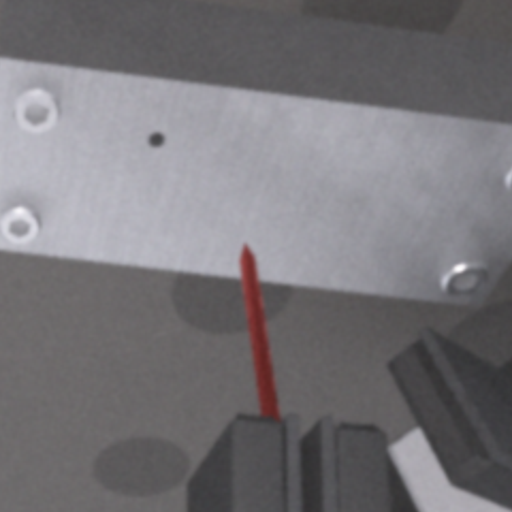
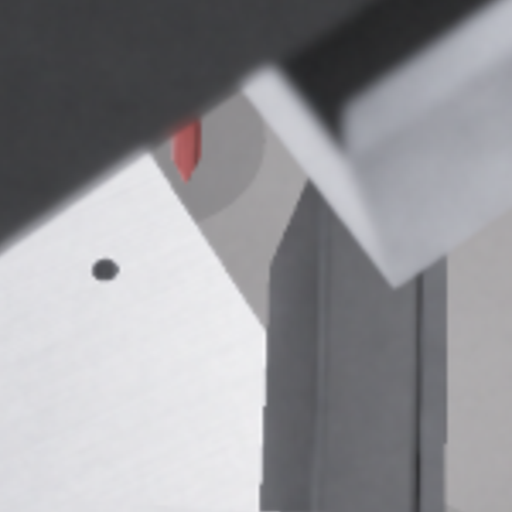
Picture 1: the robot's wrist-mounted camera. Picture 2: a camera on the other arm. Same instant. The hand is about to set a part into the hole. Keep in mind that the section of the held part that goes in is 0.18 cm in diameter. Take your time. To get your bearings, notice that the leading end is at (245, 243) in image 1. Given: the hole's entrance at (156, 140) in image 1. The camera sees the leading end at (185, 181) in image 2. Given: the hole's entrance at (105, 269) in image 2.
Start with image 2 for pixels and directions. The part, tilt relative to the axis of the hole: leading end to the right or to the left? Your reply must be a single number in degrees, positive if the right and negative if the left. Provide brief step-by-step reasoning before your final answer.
Leading end at (185, 181)
10 mm back along its center line: (187, 84)
If it were straight, that would be at (187, 84)
The difference has a component of 0.1 px to the right
At about 16.63 px/mm, that's 0.1 / 16.63 = 0.0 mm
Its rear end leans asin(0.0 / 10) = 0° that way
Final answer: 0
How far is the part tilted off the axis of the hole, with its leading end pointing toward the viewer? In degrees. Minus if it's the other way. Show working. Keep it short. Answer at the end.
Leading end at (185, 181)
10 mm back along its center line: (187, 84)
If it were straight, that would be at (187, 84)
The difference has a component of 0.0 px away from the viewer
At about 13.0 px/mm, that's 0.0 / 13.0 = 0.0 mm
Its rear end leans asin(0.0 / 10) = 0° that way
Final answer: 0
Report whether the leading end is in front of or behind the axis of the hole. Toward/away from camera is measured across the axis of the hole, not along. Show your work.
Image 2: leading end at (185, 181), hole at (105, 269)
Image 1: leading end at (245, 243), hole at (156, 140)
Let g be the gap along the axis, d the offset away from image 2's camera, and s the offset to the right in image 2
s ≈ 5.8 mm
In image 2 it looks 5.5 mm out along the axis: 0.54 g + 0.84 d - 0.03 s = 5.5
In image 1 it looks 12.3 mm out along the axis: 0.55 g - 0.58 d - 0.6 s = 12.3
Solving: g = 21.3 mm, d = -7.0 mm
Final answer: in front
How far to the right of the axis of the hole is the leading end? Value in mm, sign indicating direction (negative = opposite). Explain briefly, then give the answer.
Leading end at (185, 181), hole at (105, 269)
Gap along the axis ≈ 21.3 mm
Pushed straight in, it lands at (182, 347)
Its miss has a component of 76.4 px to the right
Scale that way ≈ 13.24 px/mm
Offset = 76.4 / 13.24 = 5.8 mm
Final answer: 5.8
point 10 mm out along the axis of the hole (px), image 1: (160, 188)
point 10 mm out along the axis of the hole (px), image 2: (101, 194)
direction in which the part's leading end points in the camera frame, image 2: [0.04, 0.51, 0.86]
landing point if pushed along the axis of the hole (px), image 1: (229, 134)
